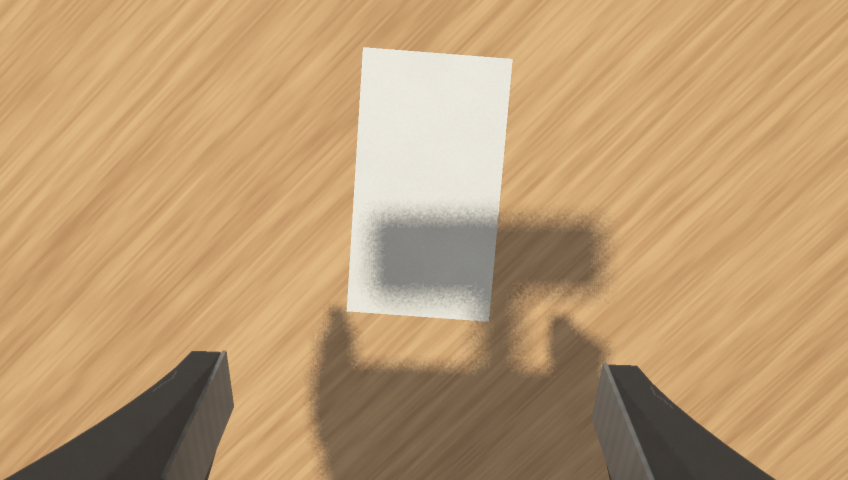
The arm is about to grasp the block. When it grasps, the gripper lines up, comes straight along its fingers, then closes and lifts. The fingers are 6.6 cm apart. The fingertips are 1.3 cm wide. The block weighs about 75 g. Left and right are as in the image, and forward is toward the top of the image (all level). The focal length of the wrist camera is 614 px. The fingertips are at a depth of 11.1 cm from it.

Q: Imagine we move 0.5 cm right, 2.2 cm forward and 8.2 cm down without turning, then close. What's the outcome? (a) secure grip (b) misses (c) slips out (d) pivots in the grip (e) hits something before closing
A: a
